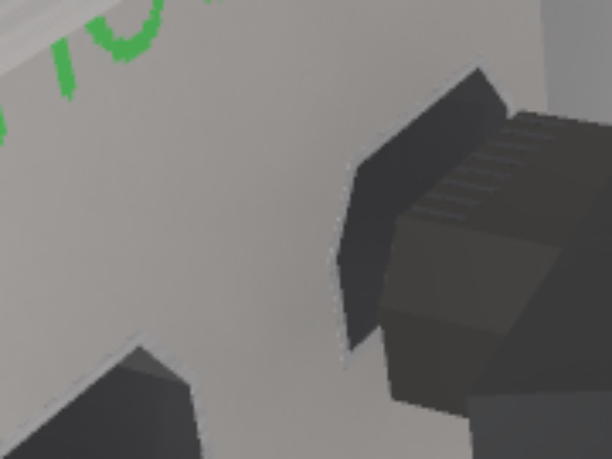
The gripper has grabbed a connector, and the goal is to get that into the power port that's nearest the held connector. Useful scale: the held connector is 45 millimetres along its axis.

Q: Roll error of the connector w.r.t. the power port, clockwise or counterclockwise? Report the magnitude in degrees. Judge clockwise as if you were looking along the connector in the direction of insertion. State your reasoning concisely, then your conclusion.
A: Across its tip, its midline runs from (458, 160) to (474, 313)
Matched to the power port, that would run from (458, 160) to (474, 313)
So it's rolled about 0°
Final answer: 0°
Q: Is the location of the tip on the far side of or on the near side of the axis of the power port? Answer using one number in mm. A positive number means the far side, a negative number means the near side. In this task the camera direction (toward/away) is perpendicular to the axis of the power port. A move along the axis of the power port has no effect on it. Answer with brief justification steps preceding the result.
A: Tip at (466, 238), power port at (428, 194)
Gap along the axis ≈ 4.2 mm
Pushed straight in, it lands at (407, 226)
Its miss has a component of 14.6 px to the near side
Scale that way ≈ 8.06 px/mm
Offset = 14.6 / 8.06 = 1.8 mm
Final answer: -1.8
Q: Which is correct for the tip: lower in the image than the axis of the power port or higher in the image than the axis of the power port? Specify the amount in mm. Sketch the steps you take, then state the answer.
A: Tip at (466, 238), power port at (428, 194)
Gap along the axis ≈ 4.2 mm
Pushed straight in, it lands at (407, 226)
Its miss has a component of 35.1 px toward the bottom of the picture
Scale that way ≈ 16.31 px/mm
Offset = 35.1 / 16.31 = 2.2 mm
Final answer: 2.2 mm lower
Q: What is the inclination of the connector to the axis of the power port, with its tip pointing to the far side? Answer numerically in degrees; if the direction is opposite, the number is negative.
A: 0
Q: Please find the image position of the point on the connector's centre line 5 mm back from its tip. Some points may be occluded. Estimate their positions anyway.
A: (539, 253)
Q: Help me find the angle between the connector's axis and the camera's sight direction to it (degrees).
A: 62
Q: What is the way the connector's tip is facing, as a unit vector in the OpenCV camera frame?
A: [-0.85, -0.20, 0.48]
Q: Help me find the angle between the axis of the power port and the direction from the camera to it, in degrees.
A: 61
